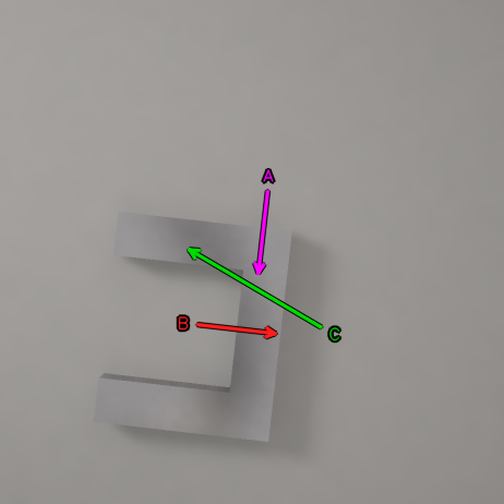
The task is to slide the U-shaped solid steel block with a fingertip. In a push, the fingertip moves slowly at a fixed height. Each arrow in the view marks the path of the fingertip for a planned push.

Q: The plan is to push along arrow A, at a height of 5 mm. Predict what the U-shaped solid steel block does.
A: It slides, and turns clockwise by about 10° (seen from above).
